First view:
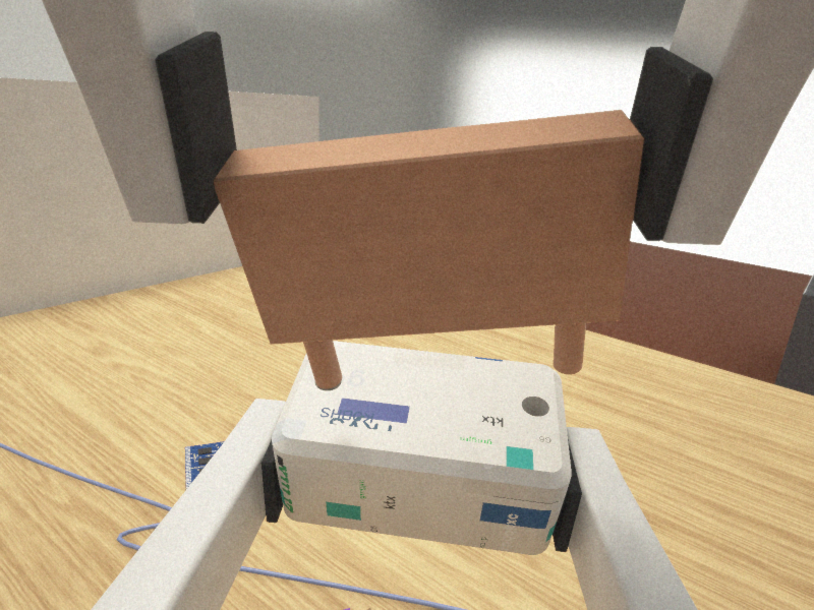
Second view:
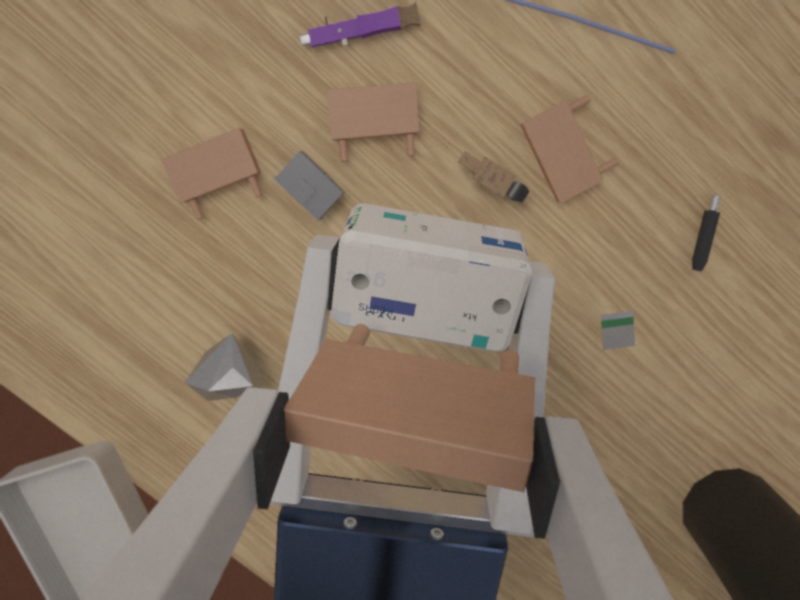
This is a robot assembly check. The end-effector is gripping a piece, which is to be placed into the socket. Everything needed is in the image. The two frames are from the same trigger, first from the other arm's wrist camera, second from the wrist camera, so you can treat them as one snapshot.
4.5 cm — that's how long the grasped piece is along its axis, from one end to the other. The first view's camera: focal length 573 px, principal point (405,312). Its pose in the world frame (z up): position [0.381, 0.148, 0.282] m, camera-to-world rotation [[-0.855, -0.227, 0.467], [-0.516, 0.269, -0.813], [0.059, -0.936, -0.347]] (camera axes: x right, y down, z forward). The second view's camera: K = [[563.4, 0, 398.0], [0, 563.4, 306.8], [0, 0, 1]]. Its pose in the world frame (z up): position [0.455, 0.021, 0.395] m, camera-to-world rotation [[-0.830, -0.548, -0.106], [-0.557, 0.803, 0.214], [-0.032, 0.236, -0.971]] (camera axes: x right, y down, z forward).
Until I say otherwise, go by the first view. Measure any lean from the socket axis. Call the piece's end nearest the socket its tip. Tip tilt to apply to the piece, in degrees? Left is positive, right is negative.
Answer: +9°
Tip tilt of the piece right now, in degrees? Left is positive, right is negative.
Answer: -9°
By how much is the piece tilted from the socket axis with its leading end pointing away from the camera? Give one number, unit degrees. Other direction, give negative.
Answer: 1
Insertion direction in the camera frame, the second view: [0.07, -0.51, 0.86]
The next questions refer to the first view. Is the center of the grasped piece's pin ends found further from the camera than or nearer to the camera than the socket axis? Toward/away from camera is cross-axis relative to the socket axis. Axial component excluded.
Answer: Nearer
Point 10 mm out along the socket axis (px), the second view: (430,310)
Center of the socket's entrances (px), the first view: (430,393)
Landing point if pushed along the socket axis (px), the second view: (435,318)
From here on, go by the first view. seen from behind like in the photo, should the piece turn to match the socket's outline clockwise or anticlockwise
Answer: clockwise
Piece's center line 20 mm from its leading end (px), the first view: (436,288)
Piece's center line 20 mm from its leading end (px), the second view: (422,384)
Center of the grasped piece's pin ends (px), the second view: (434,342)
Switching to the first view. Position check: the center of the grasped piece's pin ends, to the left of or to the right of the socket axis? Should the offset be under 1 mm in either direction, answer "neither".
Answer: Right
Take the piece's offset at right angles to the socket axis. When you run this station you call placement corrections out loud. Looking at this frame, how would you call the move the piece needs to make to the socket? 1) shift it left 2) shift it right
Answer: 1
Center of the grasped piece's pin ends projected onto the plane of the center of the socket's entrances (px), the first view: (441,424)
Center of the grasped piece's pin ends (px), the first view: (445,374)
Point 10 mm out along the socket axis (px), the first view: (432,359)
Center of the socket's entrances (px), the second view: (431,294)
